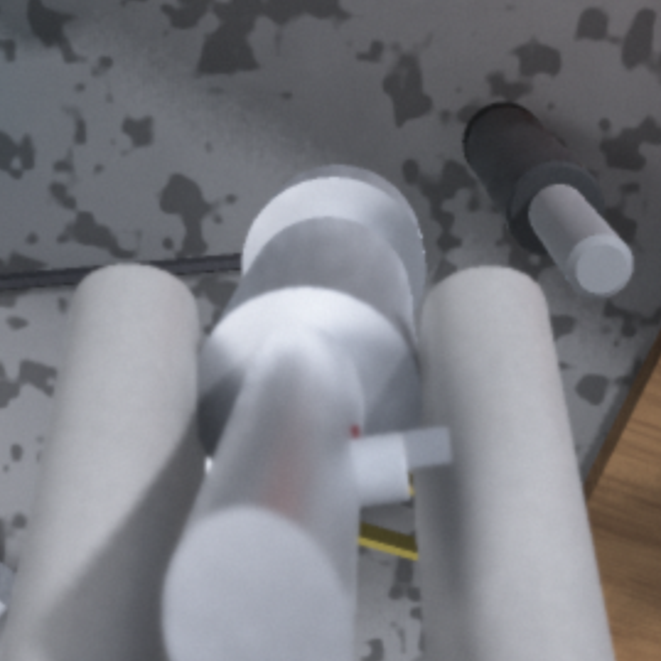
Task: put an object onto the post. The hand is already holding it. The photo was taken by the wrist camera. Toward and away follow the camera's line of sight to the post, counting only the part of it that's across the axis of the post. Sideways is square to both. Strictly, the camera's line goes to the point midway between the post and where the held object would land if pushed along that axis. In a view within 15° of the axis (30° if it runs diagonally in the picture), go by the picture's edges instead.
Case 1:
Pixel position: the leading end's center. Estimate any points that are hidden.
(338, 248)
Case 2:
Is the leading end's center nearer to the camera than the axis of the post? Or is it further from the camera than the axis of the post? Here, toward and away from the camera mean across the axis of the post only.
Nearer
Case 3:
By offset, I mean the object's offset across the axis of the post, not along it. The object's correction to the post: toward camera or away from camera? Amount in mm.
Away from camera, 17.8 mm.
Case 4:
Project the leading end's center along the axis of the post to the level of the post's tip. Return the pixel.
(336, 227)
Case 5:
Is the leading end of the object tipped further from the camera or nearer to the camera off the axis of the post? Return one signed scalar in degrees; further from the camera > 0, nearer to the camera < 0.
7
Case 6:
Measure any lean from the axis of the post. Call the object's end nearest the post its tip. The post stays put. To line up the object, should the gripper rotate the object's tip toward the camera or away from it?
Rotate the tip 7° toward the camera.
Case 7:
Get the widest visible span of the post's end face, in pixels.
52
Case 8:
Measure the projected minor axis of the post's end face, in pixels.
47
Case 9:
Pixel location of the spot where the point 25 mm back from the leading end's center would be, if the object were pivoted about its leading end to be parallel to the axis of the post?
(343, 325)
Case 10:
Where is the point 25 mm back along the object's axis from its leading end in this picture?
(328, 295)
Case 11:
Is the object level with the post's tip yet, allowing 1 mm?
No
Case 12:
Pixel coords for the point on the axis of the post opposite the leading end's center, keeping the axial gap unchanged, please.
(619, 292)
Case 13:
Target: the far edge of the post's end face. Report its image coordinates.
(610, 291)
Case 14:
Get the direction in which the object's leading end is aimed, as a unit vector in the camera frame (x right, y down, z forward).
[0.04, -0.25, 0.97]
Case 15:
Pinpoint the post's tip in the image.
(601, 269)
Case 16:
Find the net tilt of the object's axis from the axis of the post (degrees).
7
